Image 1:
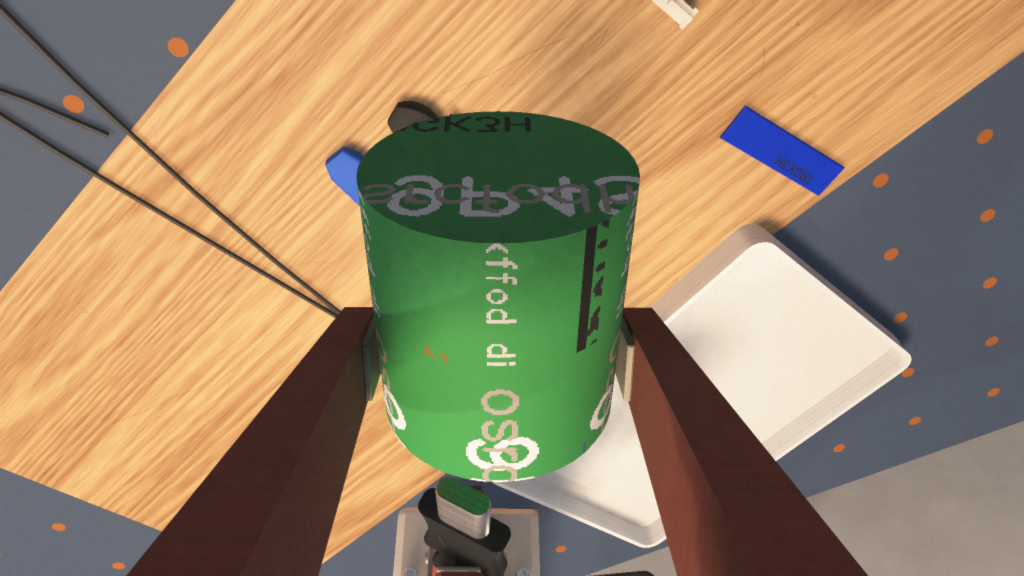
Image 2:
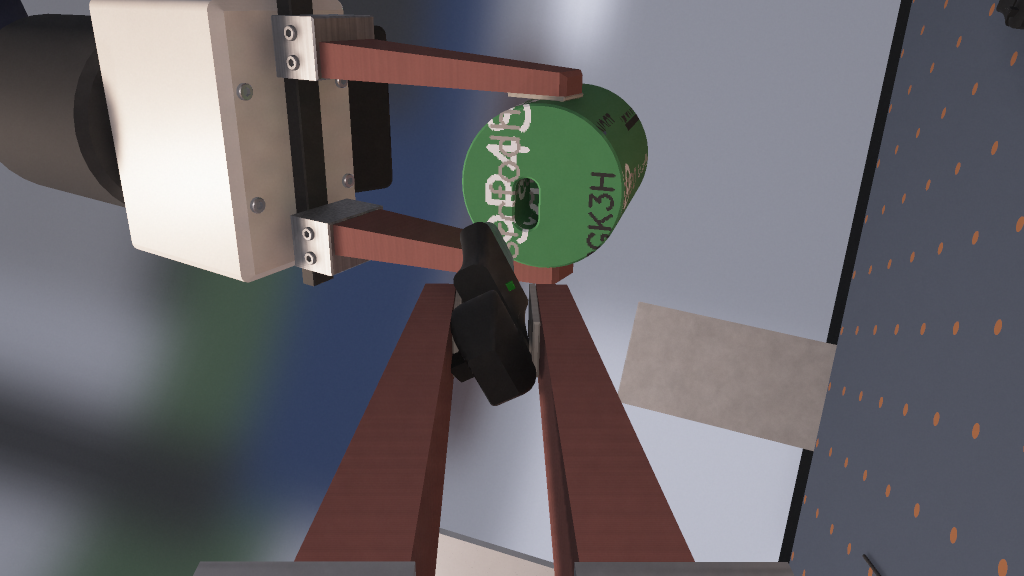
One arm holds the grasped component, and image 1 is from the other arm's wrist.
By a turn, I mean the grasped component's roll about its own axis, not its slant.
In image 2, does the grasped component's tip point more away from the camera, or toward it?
Away
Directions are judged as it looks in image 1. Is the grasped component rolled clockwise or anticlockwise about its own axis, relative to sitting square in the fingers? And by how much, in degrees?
27° clockwise
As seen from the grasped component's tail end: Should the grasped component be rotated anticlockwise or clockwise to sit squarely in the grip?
Clockwise
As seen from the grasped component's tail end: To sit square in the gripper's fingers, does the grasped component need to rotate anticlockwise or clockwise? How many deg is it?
27° clockwise
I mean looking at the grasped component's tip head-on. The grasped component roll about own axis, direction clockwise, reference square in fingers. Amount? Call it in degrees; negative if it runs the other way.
27
